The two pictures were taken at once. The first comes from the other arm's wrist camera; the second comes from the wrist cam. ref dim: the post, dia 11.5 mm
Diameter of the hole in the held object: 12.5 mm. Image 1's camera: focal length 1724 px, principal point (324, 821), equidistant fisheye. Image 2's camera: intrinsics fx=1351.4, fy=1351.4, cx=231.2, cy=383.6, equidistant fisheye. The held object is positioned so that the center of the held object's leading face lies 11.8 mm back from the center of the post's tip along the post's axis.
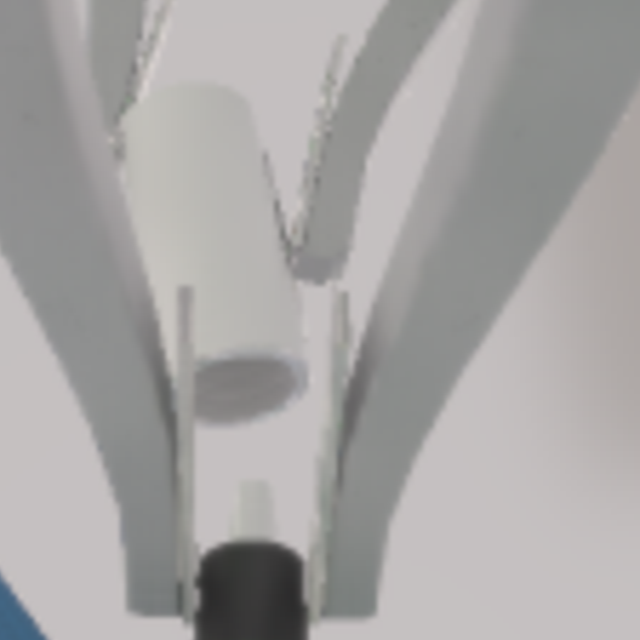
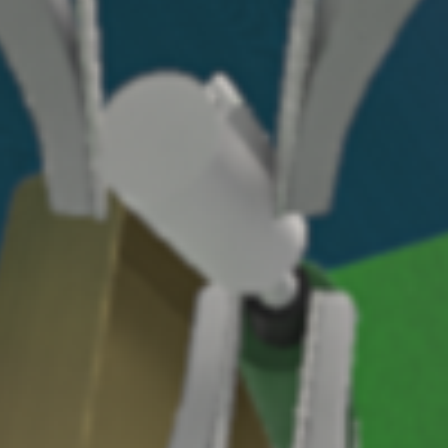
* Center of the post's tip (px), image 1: (254, 488)
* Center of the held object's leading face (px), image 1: (238, 390)
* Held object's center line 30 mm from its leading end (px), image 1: (194, 170)
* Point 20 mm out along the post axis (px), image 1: (258, 328)
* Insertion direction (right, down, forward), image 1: [0.00, 0.94, -0.35]
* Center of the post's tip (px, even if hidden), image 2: (271, 268)
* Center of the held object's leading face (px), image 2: (250, 240)
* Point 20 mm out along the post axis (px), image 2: (258, 218)
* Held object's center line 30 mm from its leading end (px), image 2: (175, 158)
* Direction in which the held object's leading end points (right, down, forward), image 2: [0.30, 0.22, 0.93]
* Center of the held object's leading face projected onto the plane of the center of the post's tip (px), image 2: (258, 268)
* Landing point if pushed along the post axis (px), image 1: (235, 486)
